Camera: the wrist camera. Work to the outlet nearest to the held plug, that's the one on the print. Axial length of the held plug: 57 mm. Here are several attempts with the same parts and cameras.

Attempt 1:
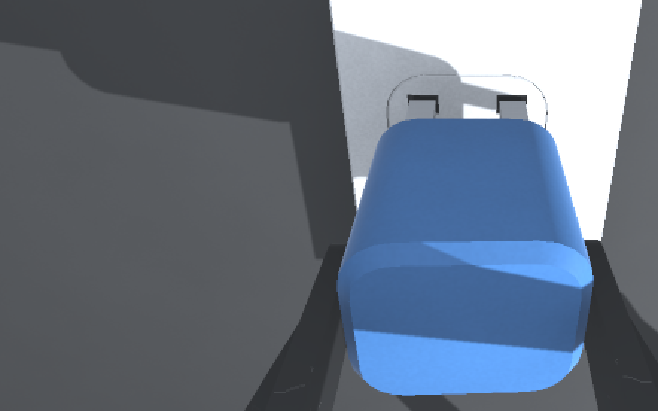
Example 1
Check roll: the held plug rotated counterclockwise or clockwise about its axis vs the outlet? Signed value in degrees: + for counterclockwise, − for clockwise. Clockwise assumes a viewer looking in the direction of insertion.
0
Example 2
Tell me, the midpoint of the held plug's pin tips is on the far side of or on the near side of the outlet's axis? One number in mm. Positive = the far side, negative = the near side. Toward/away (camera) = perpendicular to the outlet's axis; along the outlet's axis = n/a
0

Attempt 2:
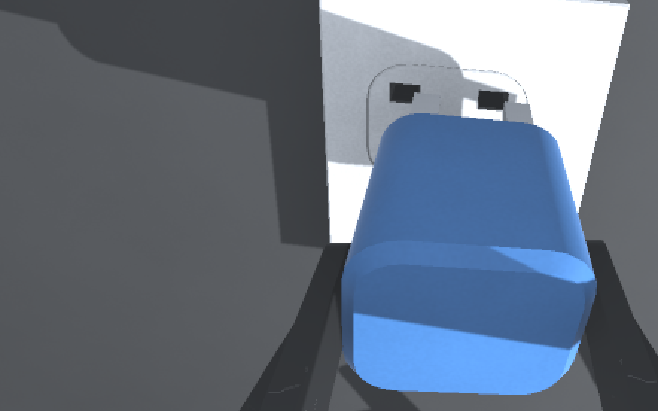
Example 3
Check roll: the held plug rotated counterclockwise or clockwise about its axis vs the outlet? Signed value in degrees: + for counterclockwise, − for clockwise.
-1
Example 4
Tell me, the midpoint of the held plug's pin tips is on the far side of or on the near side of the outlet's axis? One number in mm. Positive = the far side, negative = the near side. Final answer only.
0

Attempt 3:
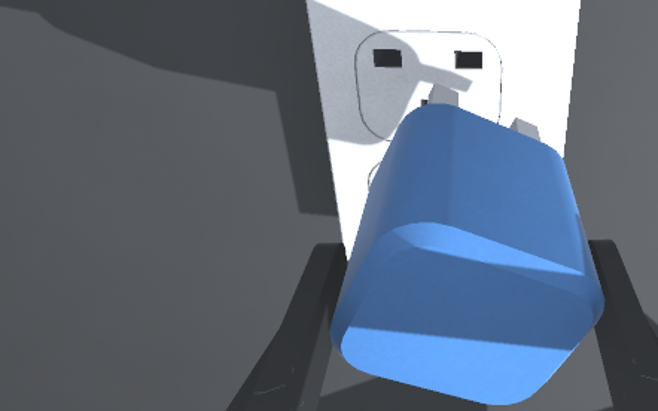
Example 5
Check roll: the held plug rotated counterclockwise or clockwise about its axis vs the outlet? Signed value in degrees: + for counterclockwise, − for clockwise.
-25
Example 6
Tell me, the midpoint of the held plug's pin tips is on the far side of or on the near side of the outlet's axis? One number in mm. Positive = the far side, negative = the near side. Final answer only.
4
